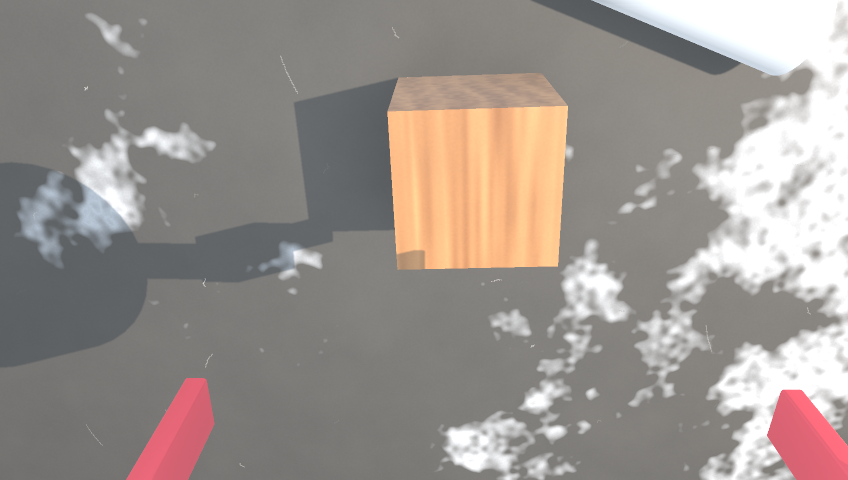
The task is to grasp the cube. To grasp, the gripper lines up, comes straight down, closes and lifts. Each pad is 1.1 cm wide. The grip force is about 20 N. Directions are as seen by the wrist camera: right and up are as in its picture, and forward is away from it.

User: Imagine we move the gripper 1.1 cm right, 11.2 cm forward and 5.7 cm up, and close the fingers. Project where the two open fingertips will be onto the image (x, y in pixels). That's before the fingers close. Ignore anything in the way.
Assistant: (347, 163) and (626, 166)

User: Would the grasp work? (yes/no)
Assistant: yes
